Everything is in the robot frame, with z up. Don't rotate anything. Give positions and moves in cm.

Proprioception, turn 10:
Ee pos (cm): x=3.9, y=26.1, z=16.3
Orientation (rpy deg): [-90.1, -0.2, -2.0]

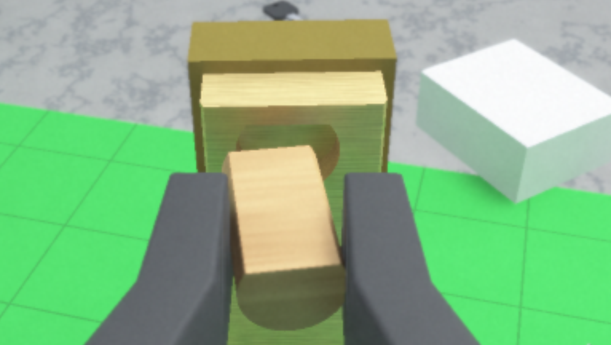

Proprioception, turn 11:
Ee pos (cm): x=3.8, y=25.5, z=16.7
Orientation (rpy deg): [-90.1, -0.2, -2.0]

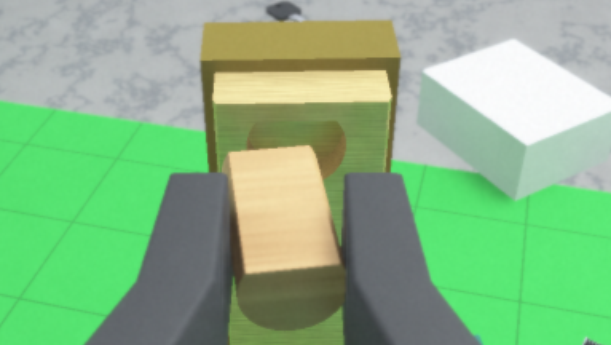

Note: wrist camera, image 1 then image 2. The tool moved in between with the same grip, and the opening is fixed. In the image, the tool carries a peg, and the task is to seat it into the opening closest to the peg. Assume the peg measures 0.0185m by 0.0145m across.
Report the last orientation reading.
[-90.1, -0.2, -2.0]
